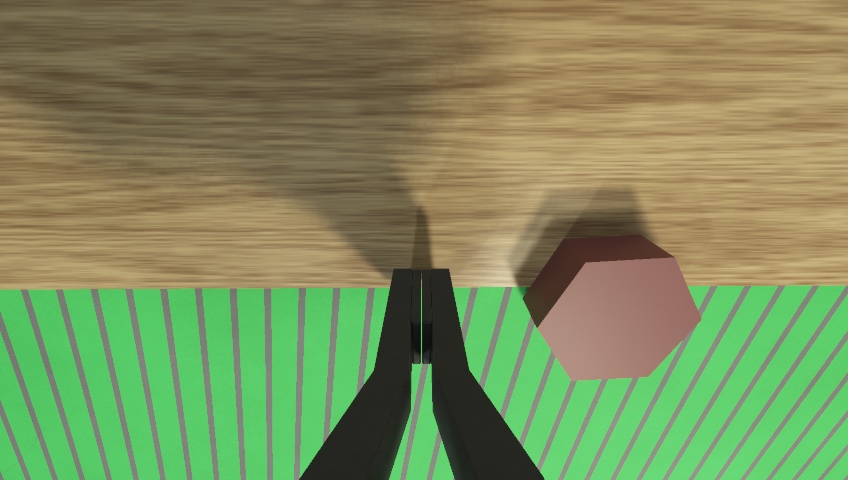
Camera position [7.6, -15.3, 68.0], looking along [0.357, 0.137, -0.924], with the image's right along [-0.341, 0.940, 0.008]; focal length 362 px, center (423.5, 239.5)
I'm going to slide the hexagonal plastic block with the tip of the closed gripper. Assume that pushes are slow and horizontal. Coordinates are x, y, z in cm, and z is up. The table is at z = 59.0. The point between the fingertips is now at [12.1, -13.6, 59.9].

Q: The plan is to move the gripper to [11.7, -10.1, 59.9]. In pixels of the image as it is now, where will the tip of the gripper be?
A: [551, 318]

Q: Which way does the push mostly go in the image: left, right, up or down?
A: right

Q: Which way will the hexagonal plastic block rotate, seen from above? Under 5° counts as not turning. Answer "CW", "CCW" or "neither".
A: CCW

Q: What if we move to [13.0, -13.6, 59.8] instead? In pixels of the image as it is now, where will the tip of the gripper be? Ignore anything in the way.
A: [409, 318]

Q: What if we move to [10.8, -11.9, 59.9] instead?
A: [504, 268]

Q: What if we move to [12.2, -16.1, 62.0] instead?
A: [304, 313]
